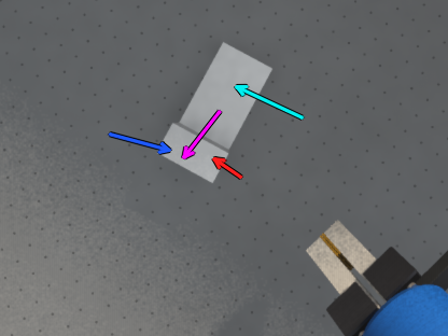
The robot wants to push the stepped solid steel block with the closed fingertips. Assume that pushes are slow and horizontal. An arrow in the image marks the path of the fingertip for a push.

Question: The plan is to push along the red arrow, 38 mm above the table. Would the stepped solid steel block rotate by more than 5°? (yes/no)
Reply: yes
